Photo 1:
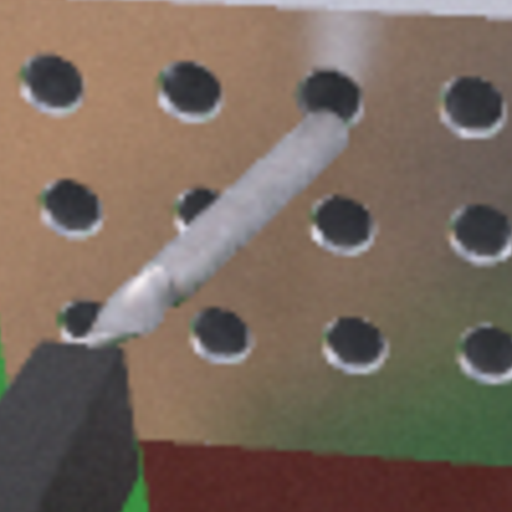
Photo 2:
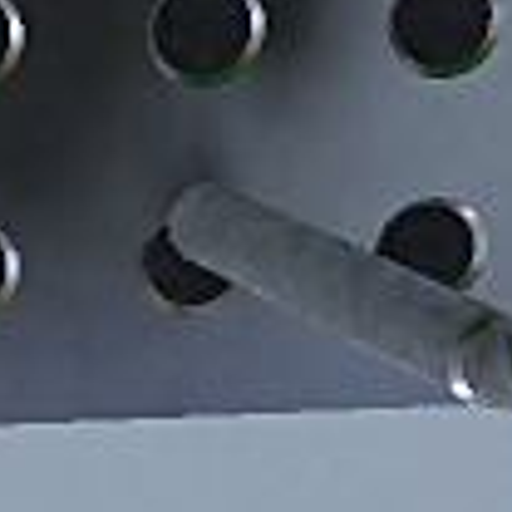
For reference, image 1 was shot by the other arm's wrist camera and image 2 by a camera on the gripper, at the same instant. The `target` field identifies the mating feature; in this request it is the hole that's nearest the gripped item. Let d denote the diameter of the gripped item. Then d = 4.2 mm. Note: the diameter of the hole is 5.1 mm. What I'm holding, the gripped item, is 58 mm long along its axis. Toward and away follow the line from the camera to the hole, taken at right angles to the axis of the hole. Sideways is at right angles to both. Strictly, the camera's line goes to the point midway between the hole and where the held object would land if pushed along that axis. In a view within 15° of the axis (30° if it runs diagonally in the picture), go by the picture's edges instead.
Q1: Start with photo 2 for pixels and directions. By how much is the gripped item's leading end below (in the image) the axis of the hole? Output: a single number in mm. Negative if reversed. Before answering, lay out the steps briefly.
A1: Leading end at (201, 220), hole at (196, 262)
Gap along the axis ≈ 0.6 mm
Pushed straight in, it lands at (198, 216)
Its miss has a component of 46.0 px toward the top of the picture
Scale that way ≈ 18.25 px/mm
Offset = 46.0 / 18.25 = 2.5 mm
Answer: -2.5

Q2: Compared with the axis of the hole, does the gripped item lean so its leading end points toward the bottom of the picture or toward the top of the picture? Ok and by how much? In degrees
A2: Down, 2°

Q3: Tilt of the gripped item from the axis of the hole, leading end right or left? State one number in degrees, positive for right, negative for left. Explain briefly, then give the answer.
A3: Leading end at (201, 220)
20 mm back along its center line: (416, 323)
If it were straight, that would be at (313, 346)
The difference has a component of 106.8 px right
At about 21.8 px/mm, that's 106.8 / 21.8 = 4.9 mm
Its tail end leans asin(4.9 / 20) = 14° that way, so its leading end points left
Answer: -14
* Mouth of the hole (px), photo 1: (329, 99)
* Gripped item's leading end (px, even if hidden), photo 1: (330, 128)
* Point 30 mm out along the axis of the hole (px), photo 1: (217, 284)
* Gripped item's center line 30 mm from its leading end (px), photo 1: (130, 314)
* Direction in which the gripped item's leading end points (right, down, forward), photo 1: [0.39, -0.45, 0.80]
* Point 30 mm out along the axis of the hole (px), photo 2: (375, 476)
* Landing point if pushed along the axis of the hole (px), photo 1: (332, 125)
